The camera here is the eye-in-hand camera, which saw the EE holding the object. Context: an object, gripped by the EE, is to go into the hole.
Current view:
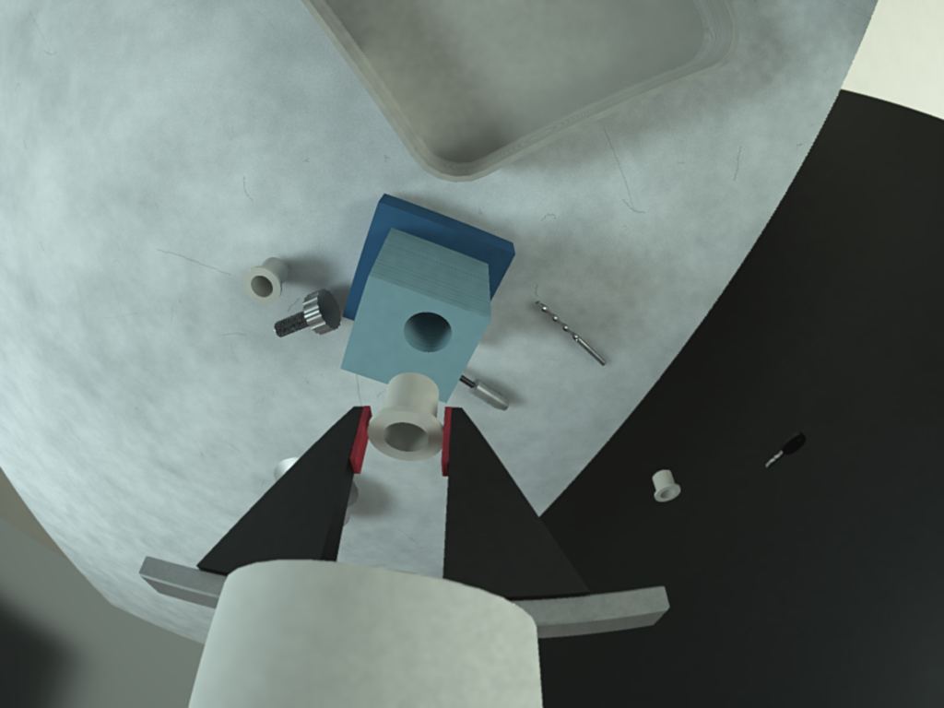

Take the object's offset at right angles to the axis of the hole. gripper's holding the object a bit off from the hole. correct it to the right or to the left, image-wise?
to the right

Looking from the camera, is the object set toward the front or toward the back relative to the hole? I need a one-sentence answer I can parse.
It is set toward the front.

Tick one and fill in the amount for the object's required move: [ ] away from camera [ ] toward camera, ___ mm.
Away from camera, 4.0 mm

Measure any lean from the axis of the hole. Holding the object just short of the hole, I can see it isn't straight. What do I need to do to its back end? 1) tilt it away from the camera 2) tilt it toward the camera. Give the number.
2
